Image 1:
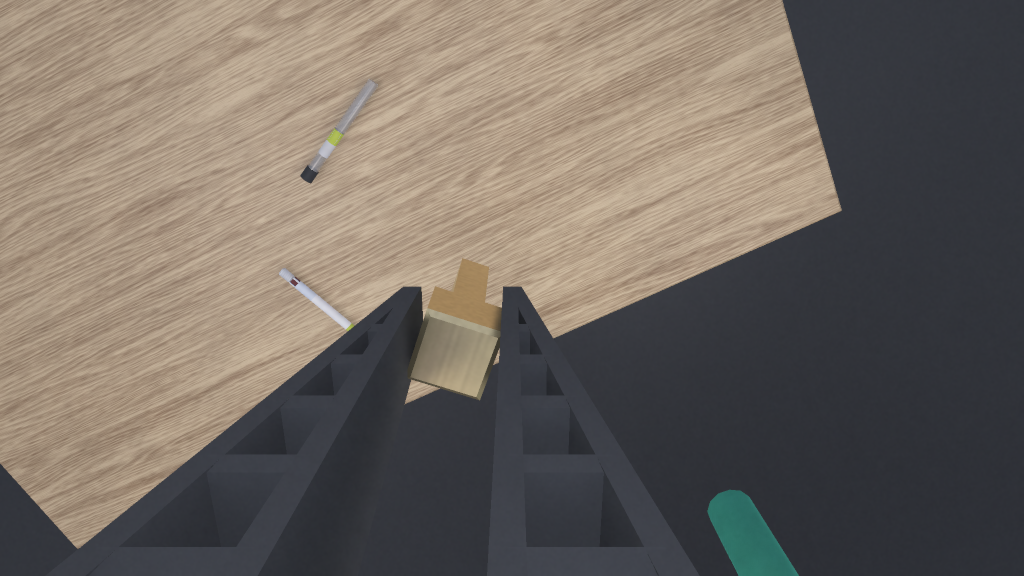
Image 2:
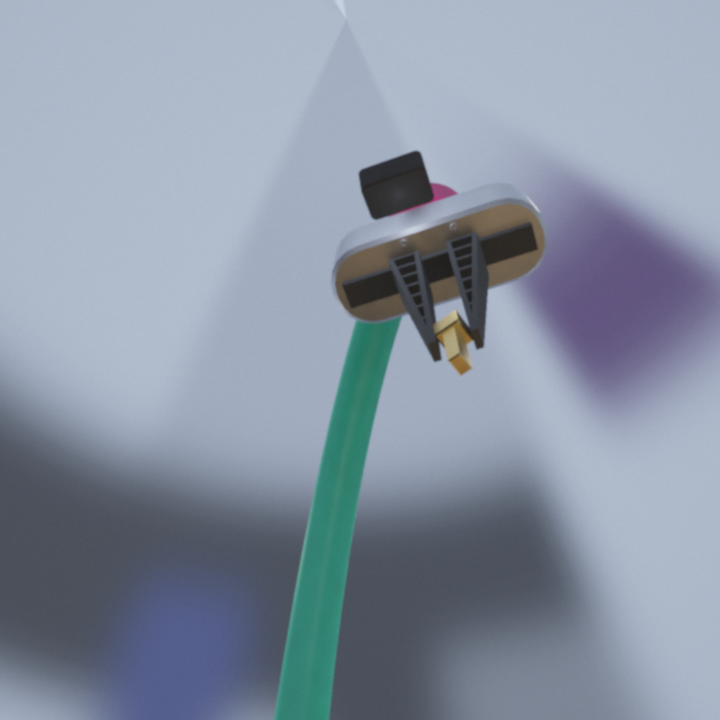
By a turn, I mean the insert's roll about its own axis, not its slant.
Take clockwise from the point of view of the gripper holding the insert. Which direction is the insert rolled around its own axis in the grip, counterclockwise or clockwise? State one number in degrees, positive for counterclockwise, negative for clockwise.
-19

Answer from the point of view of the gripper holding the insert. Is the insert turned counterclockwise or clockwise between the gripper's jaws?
Clockwise

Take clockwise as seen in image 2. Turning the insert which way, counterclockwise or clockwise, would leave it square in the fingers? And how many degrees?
Clockwise, 19°
